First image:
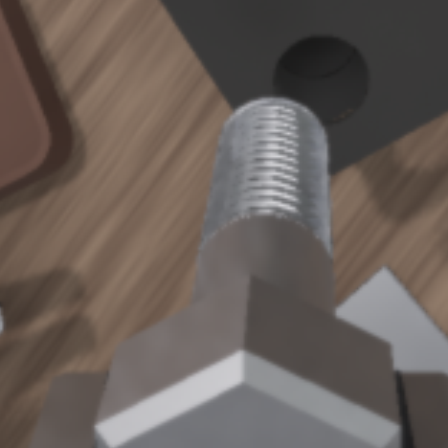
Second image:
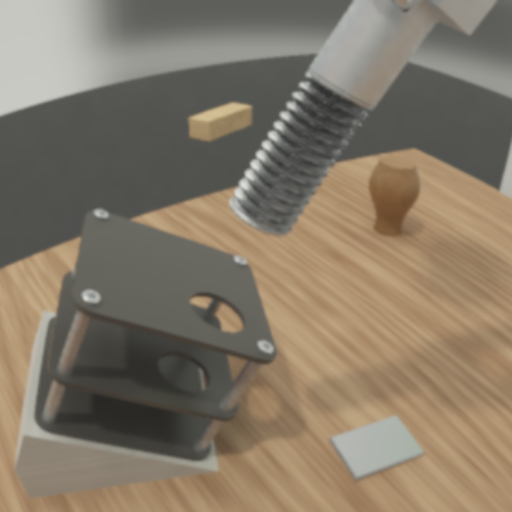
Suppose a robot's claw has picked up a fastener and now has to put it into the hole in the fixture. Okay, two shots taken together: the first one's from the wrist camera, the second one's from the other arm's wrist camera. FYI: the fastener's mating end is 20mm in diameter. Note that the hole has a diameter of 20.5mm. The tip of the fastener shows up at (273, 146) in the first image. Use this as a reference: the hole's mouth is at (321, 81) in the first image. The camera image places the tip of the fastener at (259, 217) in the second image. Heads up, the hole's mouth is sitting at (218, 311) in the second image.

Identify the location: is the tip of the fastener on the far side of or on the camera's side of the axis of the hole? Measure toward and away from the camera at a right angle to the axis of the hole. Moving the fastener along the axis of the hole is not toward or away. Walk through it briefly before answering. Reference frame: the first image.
The first image: tip at (273, 146), hole at (321, 81)
The second image: tip at (259, 217), hole at (218, 311)
Let g be the gap along the axis, d the offset away from the first image's camera, and s the offset to the right in the first image
s ≈ -10.5 mm
In the first image it looks 10.0 mm out along the axis: 0.36 g + 0.93 d + 0.06 s = 10.0
In the second image it looks 29.2 mm out along the axis: 0.87 g - 0.01 d + 0.49 s = 29.2
Solving: g = 39.4 mm, d = -3.8 mm
Answer: camera's side
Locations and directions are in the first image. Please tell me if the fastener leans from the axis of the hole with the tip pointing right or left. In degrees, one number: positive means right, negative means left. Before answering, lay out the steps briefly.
Tip at (273, 146)
50 mm back along its center line: (263, 298)
If it were straight, that would be at (281, 295)
The difference has a component of 17.9 px left
At about 7.34 px/mm, that's 17.9 / 7.34 = 2.4 mm
Its rear end leans asin(2.4 / 50) = 3° that way, so its tip points right
Answer: 3
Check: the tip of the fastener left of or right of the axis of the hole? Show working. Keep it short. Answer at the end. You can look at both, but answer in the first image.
Tip at (273, 146), hole at (321, 81)
Gap along the axis ≈ 39.4 mm
Pushed straight in, it lands at (270, 70)
Its miss has a component of 49.7 px left
Scale that way ≈ 4.72 px/mm
Offset = 49.7 / 4.72 = 10.5 mm
Answer: left
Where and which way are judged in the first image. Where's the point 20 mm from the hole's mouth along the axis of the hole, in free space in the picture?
(327, 117)
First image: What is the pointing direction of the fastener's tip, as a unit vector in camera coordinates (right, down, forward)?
[0.05, -0.30, 0.95]
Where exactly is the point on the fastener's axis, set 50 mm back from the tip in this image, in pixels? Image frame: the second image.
(354, 68)
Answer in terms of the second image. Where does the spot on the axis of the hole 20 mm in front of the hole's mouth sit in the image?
(246, 264)
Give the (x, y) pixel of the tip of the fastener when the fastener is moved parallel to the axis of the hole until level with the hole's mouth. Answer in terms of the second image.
(199, 319)
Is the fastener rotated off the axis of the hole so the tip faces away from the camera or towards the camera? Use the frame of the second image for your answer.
away
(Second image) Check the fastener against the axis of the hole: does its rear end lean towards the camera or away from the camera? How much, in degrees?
towards, 3°
